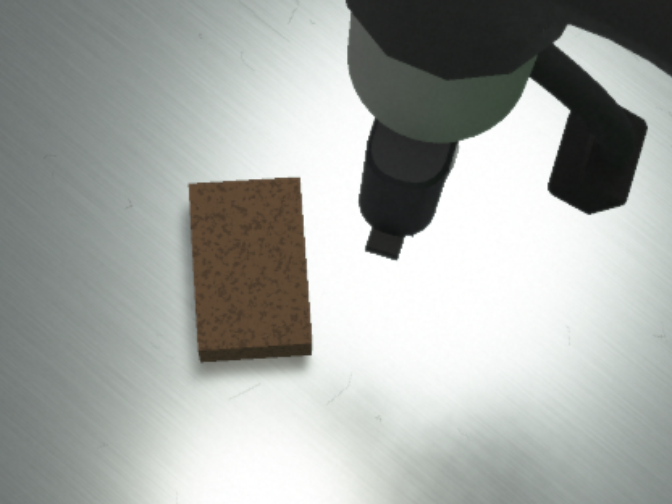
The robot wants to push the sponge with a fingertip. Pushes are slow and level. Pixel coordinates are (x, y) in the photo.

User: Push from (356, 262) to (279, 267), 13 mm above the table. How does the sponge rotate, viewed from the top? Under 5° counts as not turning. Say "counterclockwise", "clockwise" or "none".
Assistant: none
